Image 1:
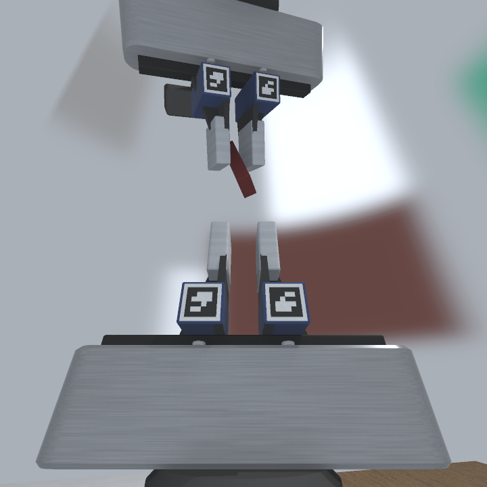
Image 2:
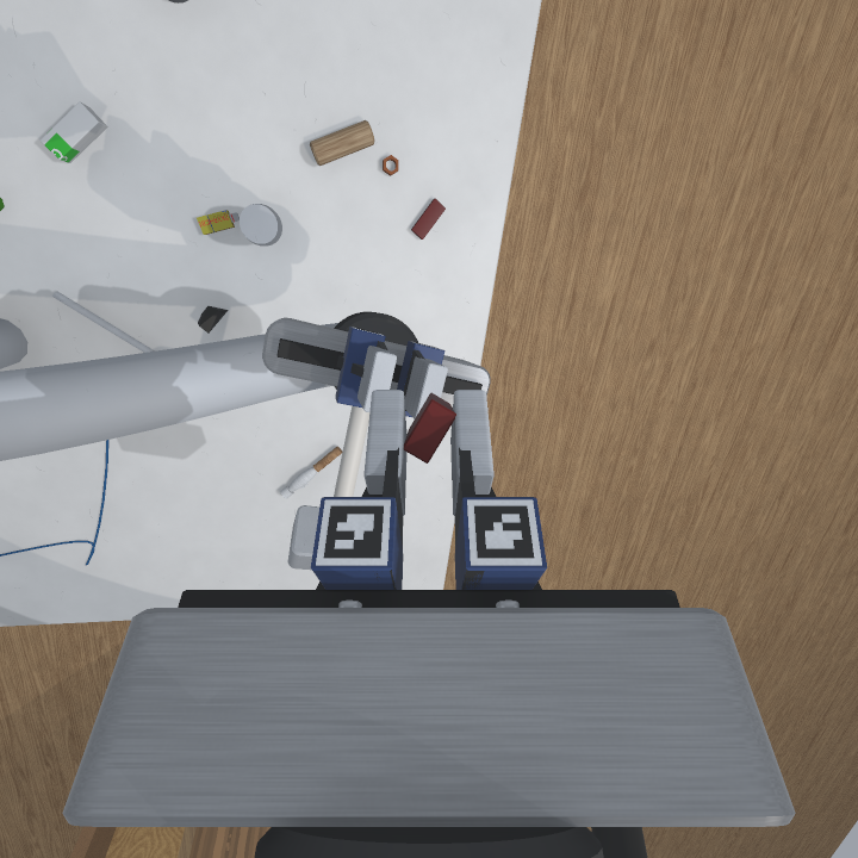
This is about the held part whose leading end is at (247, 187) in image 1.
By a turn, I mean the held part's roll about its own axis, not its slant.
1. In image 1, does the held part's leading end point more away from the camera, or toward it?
Toward
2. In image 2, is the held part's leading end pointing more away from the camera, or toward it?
Away
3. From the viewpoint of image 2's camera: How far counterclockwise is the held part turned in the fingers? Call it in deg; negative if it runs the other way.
-30.8
